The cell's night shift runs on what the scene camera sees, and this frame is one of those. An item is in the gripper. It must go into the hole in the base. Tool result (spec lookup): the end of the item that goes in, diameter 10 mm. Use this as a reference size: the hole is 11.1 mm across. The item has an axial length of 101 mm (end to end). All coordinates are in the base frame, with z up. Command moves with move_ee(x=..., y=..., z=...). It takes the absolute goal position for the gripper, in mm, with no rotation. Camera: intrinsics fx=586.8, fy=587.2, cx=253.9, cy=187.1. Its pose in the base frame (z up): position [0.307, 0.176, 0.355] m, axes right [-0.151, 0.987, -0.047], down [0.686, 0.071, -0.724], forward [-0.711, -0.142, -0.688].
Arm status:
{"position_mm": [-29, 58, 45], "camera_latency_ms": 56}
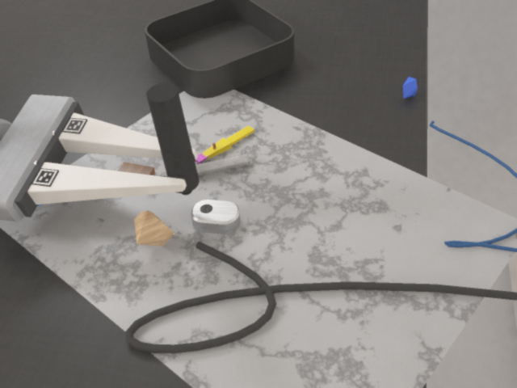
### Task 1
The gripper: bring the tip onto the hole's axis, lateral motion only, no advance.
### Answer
move_ee(x=-26, y=74, z=45)
